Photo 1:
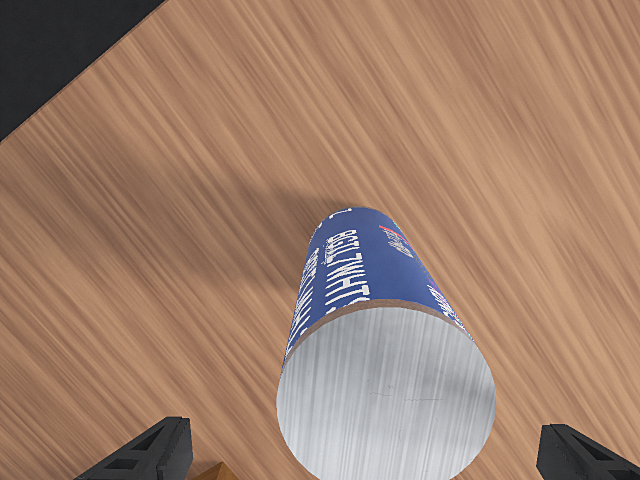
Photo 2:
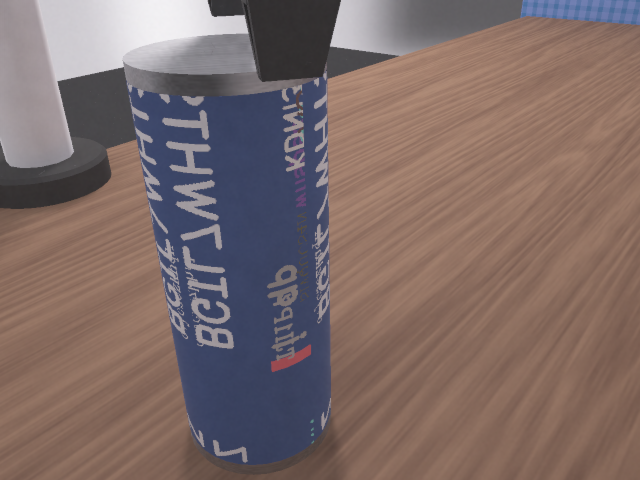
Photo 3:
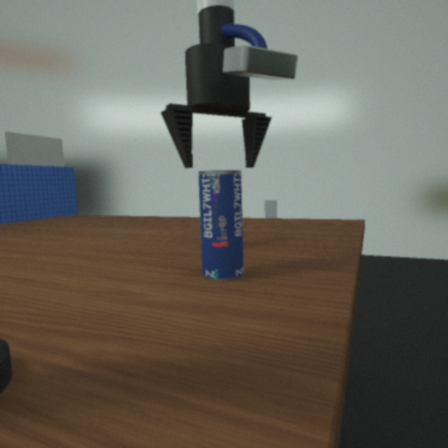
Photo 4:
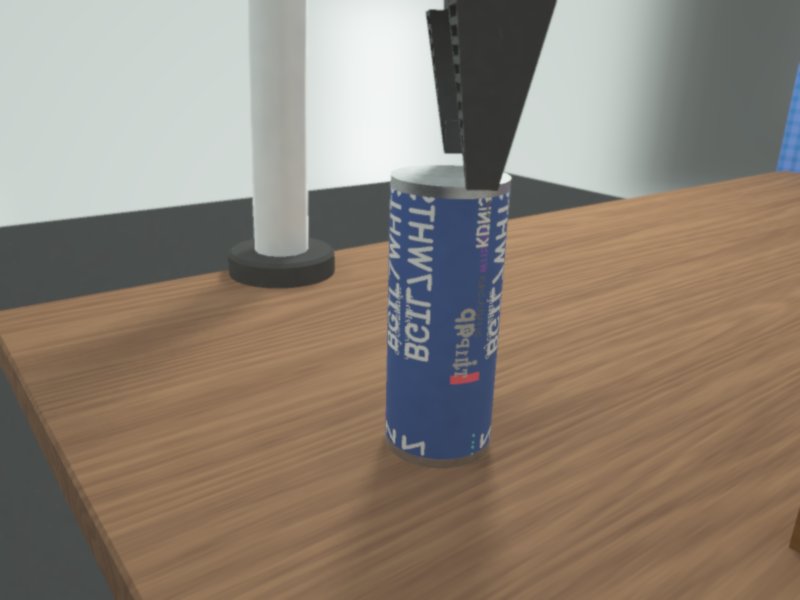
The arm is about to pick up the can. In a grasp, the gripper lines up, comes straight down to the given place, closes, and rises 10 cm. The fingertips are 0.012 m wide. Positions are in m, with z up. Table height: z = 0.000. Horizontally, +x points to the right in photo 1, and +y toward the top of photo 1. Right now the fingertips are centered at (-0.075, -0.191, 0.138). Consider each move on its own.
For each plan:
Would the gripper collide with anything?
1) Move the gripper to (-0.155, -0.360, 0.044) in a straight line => Yes.
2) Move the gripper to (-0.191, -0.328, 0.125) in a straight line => No.
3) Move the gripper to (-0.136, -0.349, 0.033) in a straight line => Yes.
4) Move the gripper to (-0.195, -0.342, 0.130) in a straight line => No.
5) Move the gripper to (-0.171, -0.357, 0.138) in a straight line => No.
